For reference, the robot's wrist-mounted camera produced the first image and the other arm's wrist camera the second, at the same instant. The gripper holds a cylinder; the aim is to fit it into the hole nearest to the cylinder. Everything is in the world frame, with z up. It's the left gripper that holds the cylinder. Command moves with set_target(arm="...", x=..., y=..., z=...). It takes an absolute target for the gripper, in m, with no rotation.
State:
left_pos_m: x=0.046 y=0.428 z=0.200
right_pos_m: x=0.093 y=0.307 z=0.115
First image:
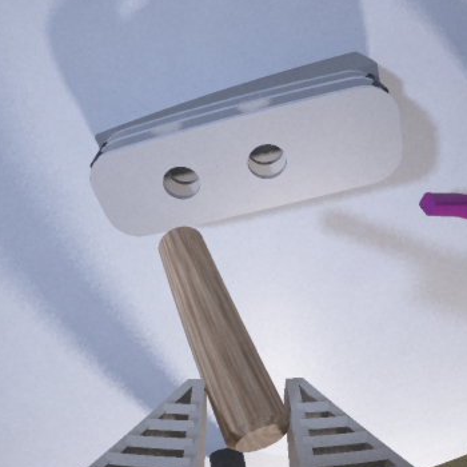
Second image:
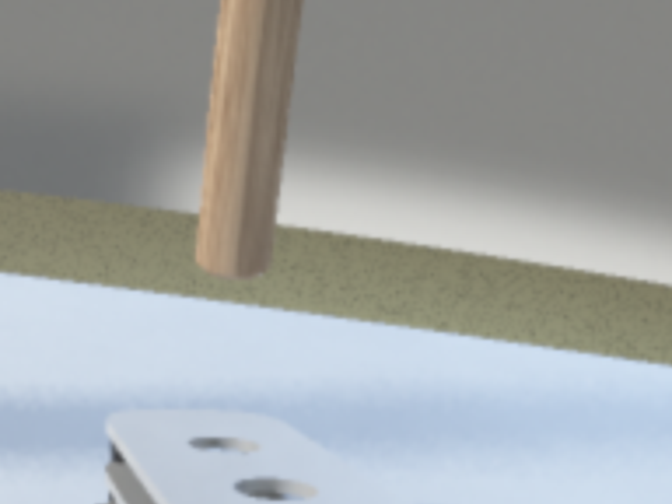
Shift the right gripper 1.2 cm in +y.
set_target(arm="right", x=0.093, y=0.319, z=0.115)
